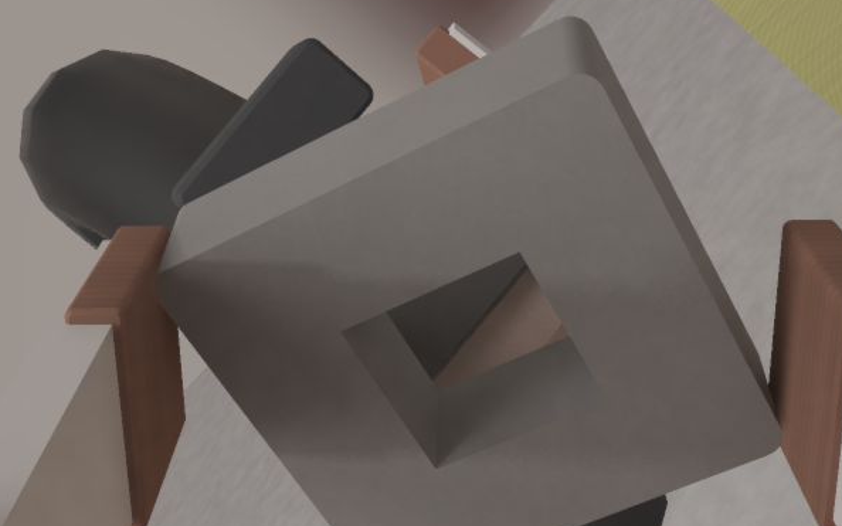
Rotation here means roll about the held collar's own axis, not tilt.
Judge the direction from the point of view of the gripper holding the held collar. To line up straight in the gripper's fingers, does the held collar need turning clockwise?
yes

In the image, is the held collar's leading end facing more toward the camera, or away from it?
away

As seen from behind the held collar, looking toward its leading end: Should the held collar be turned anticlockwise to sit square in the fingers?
no
